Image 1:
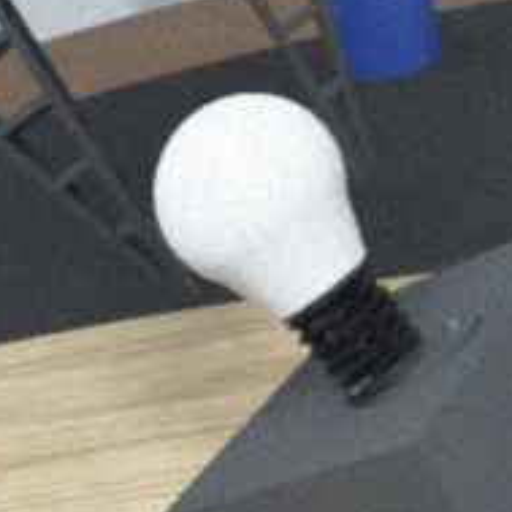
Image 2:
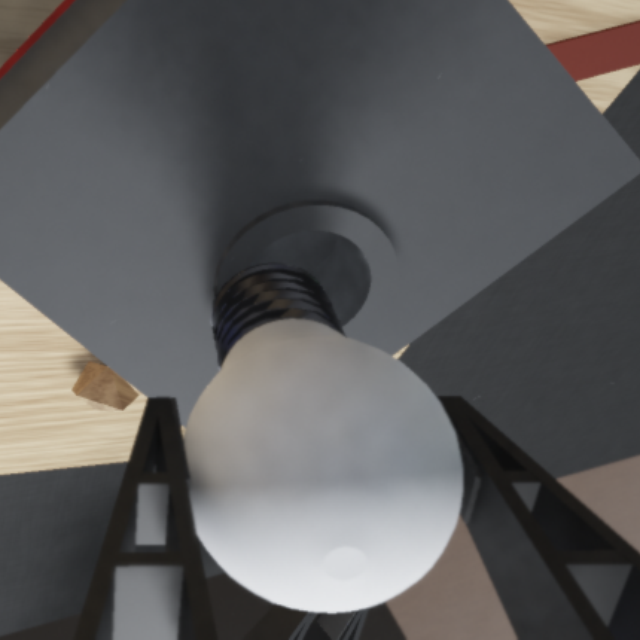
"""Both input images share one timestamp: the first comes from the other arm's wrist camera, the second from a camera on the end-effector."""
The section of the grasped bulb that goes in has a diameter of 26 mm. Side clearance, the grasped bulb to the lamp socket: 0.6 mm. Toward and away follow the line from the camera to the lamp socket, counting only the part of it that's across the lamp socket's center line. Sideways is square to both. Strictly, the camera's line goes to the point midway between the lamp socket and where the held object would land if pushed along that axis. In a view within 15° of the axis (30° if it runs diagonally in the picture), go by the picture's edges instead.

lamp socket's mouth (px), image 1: (409, 352)
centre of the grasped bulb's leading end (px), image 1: (384, 371)
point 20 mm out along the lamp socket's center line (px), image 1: (366, 286)
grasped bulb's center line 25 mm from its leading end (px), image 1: (323, 289)
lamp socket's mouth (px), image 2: (306, 287)
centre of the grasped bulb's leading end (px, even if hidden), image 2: (269, 313)
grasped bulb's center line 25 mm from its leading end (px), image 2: (288, 375)
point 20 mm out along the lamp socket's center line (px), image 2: (329, 339)
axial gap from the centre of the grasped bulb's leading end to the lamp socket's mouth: 1.1 mm
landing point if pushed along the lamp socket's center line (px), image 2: (268, 310)
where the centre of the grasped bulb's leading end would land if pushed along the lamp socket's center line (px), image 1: (387, 374)

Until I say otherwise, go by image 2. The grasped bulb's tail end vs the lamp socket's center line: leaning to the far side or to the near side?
near side

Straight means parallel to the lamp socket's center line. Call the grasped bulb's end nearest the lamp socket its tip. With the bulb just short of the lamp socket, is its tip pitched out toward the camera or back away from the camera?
Back away from the camera

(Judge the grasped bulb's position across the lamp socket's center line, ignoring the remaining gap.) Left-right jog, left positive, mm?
-9.2 mm

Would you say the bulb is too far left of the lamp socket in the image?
Yes

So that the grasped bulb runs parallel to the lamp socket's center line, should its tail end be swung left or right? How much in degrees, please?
1° right

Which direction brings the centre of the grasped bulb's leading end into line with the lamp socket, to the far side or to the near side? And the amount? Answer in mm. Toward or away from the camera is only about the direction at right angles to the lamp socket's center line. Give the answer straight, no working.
2.3 mm to the near side

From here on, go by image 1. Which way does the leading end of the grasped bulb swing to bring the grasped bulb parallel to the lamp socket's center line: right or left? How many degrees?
3° left

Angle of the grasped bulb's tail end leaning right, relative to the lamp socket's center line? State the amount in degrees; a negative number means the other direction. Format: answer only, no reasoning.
-3
